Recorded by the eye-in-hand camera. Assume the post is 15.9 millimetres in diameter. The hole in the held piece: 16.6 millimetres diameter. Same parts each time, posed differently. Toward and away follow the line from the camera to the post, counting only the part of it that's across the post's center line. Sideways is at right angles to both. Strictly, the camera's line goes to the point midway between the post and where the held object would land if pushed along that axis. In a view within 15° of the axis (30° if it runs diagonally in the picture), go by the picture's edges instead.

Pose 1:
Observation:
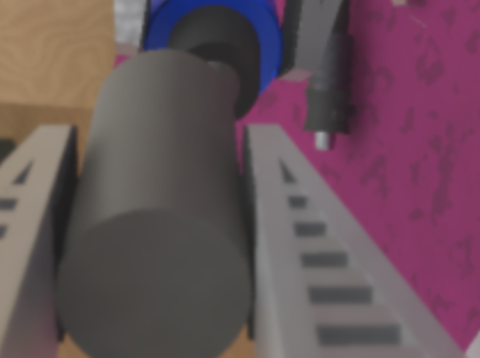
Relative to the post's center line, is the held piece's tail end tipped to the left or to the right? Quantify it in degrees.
1° right
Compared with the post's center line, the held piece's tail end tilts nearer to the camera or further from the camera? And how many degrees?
1° nearer
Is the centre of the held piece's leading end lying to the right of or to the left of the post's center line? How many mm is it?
7.4 mm left
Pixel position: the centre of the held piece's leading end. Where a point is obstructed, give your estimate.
x=164, y=113
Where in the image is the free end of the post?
x=215, y=113

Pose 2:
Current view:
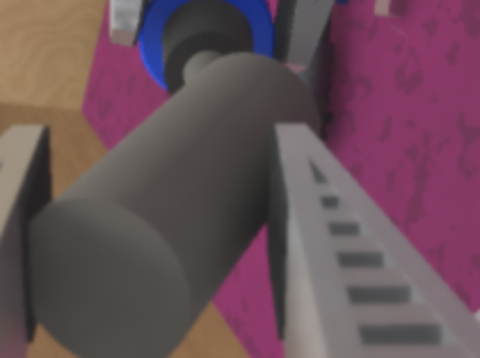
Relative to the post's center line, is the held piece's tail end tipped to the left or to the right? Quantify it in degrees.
23° left
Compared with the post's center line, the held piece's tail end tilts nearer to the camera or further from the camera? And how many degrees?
2° nearer
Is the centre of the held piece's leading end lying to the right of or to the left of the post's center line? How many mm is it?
6.1 mm right
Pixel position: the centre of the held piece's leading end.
x=253, y=118
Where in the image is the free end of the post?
x=210, y=100

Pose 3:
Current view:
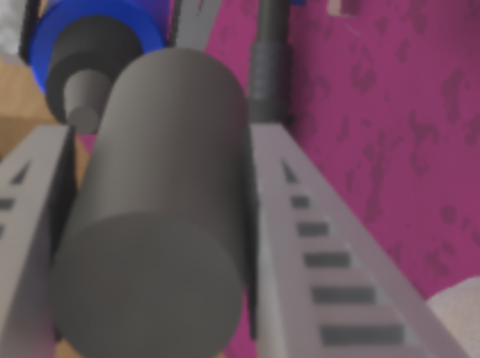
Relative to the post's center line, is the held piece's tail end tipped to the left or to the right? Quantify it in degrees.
3° left
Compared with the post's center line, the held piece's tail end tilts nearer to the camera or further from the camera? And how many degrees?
1° further
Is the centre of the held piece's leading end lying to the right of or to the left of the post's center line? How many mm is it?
13.8 mm right
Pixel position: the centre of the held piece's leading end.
x=178, y=111
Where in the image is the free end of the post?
x=82, y=120

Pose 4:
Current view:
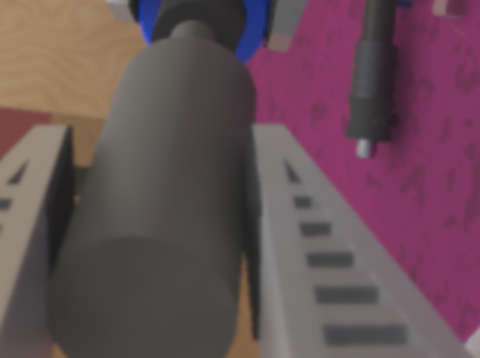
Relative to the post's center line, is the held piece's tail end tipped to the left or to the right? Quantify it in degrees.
3° right
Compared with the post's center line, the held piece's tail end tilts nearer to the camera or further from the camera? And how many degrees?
7° further
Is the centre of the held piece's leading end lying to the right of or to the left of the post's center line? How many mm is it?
1.9 mm right
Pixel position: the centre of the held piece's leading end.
x=187, y=98
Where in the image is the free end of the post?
x=186, y=64

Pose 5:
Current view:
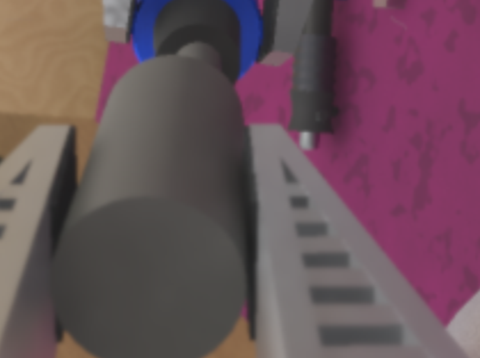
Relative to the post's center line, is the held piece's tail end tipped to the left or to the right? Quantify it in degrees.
2° left
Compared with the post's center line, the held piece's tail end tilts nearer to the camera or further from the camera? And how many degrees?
2° nearer
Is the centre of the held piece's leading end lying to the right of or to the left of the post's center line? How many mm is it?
3.5 mm left
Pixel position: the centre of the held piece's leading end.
x=174, y=120
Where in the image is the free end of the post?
x=198, y=89

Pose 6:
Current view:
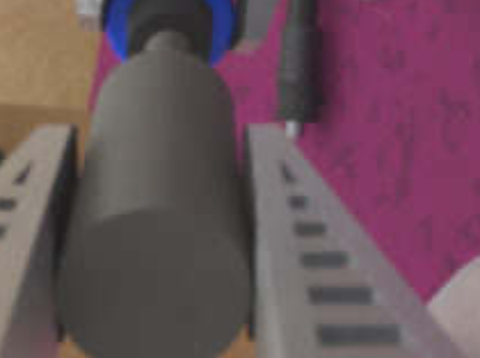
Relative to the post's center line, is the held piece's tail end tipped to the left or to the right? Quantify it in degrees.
0°
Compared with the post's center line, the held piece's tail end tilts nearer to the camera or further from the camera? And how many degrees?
0°
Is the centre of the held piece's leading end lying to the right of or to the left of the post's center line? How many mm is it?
0.0 mm
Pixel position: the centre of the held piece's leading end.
x=164, y=113
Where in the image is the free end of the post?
x=167, y=76

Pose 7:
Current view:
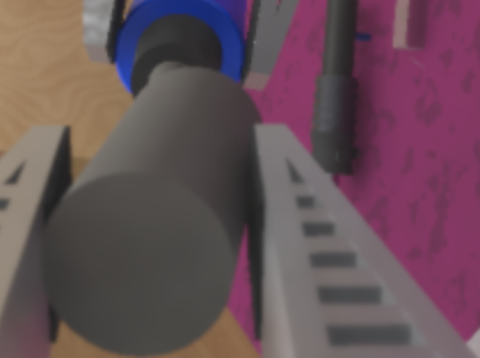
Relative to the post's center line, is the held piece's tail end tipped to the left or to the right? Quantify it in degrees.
5° left
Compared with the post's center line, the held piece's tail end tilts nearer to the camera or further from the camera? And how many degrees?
4° nearer
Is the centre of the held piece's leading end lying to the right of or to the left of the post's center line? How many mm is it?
4.9 mm right
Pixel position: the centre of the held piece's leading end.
x=195, y=134
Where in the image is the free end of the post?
x=167, y=105

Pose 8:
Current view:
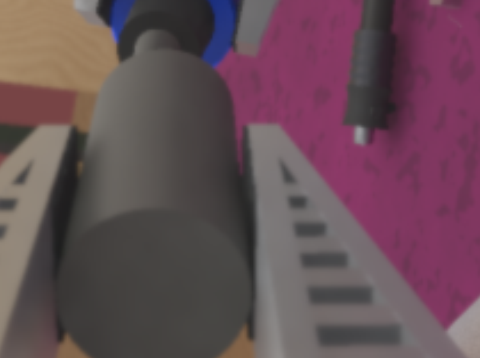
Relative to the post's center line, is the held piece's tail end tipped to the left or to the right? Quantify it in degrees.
7° right
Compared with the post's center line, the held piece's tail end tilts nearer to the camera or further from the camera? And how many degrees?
3° nearer
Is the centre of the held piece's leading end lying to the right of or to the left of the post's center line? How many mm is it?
5.1 mm right
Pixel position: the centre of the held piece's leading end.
x=164, y=113
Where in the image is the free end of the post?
x=146, y=74
